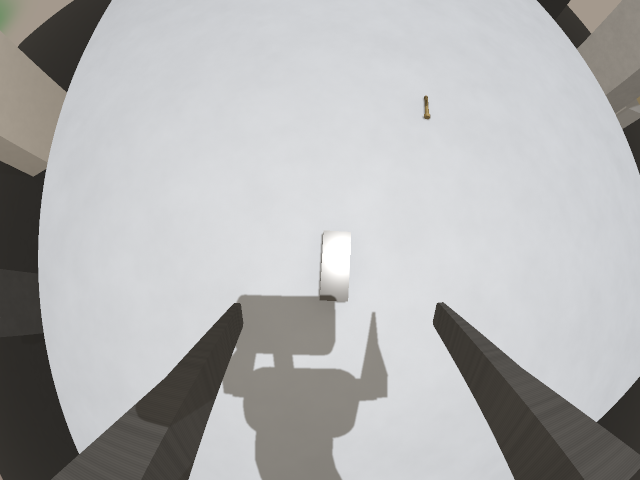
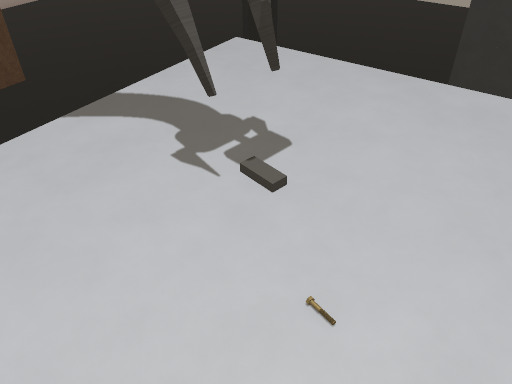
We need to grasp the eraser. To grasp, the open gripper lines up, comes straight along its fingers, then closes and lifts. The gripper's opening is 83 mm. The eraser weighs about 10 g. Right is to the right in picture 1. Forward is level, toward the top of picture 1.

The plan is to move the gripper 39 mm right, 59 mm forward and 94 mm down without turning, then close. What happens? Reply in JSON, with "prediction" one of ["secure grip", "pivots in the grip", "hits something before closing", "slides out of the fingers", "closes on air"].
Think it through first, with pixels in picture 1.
Open fingertips: (326, 224) and (427, 226)
Their height above the table: 6 mm
Way in: a finger hits the eraser at (327, 232).
Answer: {"prediction": "hits something before closing"}
